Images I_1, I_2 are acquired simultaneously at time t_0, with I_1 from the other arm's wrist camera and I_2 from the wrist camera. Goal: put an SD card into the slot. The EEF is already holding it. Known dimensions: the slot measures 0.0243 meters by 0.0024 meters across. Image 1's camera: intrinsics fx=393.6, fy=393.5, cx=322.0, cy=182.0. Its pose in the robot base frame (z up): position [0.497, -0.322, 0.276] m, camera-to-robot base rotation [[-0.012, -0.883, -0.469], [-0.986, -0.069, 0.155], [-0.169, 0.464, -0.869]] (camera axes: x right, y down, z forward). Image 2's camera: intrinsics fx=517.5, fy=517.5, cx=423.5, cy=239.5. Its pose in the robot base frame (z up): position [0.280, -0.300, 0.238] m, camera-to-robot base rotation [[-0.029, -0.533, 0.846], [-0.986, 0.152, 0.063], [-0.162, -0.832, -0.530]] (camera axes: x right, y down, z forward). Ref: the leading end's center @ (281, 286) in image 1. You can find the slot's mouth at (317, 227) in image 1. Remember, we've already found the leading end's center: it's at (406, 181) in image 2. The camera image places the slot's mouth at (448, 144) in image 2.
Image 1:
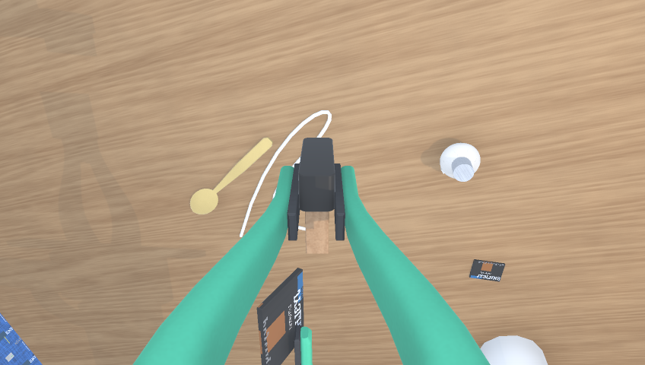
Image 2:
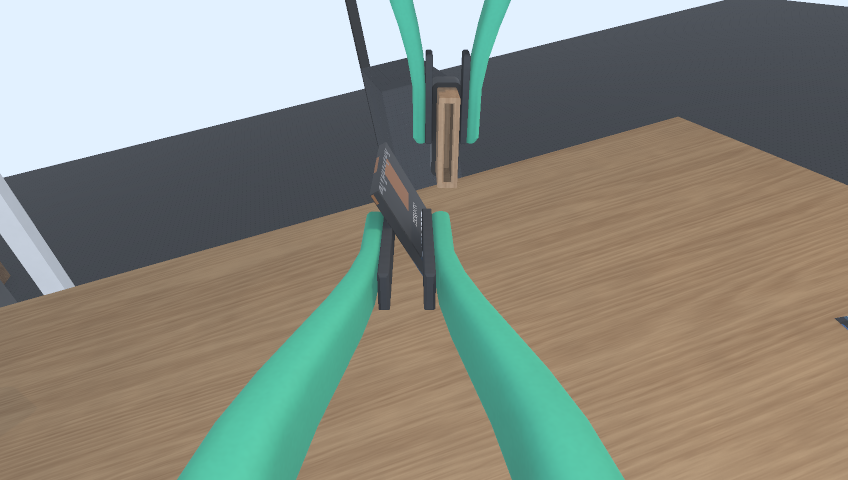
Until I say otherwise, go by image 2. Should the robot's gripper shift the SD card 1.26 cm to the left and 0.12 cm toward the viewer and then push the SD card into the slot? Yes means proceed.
No. That move goes the wrong way. Roll the SD card 29° clockwise, as seen from its back end. Move the SD card 1.26 cm to the right and 0.12 cm toward the viewer. Then slide it straight in.
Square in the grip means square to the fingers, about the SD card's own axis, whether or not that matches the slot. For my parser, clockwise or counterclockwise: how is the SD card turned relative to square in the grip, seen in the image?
counterclockwise
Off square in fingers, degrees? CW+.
-29°
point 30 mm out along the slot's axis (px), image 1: (318, 304)
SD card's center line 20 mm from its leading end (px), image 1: (283, 331)
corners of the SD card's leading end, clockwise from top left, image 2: (378, 145), (386, 141), (431, 216), (424, 219)
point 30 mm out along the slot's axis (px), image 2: (455, 181)
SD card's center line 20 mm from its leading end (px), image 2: (404, 214)
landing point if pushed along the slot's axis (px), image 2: (407, 151)
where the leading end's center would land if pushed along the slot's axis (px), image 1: (277, 223)
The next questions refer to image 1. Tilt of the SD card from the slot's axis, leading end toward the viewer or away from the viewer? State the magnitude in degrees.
0°
